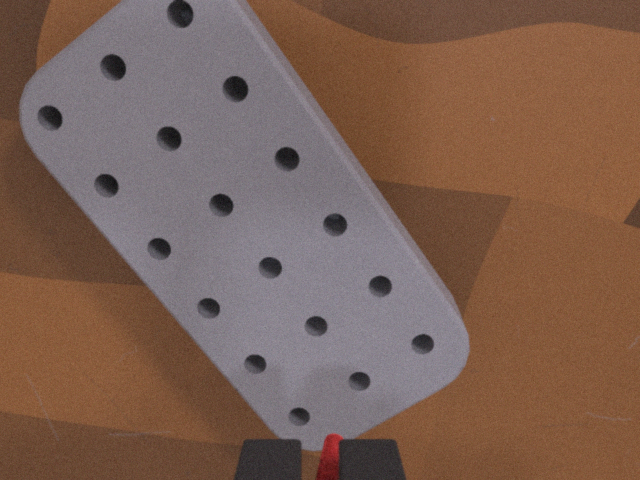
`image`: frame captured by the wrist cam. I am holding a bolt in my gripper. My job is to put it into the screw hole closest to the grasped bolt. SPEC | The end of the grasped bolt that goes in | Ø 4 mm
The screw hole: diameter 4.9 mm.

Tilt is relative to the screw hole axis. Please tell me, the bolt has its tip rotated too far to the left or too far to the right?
Too far to the right.

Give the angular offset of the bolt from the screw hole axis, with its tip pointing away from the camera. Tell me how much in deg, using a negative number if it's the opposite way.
-2

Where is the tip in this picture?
(334, 441)

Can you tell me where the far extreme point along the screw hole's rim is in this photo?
(359, 391)

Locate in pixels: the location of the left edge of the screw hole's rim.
(348, 381)

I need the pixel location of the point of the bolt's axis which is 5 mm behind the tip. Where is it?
(331, 459)

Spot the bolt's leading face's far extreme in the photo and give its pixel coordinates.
(334, 450)

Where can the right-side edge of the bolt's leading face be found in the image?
(345, 442)

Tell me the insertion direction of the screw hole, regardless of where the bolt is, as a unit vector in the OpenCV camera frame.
[0.03, -0.34, 0.94]

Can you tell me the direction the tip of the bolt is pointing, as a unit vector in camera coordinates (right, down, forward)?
[0.16, -0.37, 0.92]

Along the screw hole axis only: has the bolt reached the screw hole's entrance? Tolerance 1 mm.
no

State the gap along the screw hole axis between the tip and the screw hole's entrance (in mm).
20 mm

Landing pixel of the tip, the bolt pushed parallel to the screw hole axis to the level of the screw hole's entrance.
(336, 382)

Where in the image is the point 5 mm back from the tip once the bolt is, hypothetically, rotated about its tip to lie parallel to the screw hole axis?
(334, 458)

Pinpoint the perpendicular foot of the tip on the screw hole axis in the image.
(361, 439)
